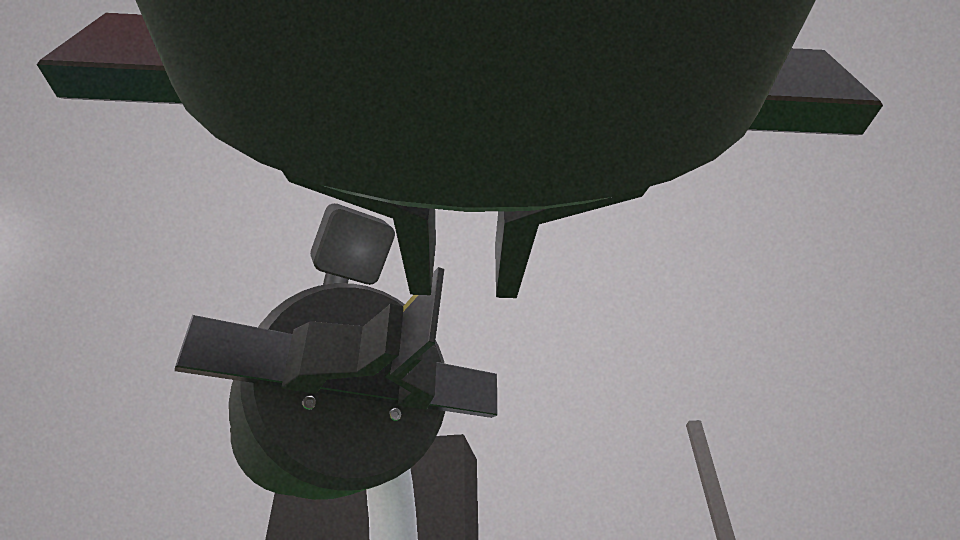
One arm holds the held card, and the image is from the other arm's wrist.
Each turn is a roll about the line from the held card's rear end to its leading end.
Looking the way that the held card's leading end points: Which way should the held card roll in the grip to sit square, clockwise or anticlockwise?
clockwise
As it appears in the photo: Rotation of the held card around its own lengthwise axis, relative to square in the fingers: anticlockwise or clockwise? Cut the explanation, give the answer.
clockwise
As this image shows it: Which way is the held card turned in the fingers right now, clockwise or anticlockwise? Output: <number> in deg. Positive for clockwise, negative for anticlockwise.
4
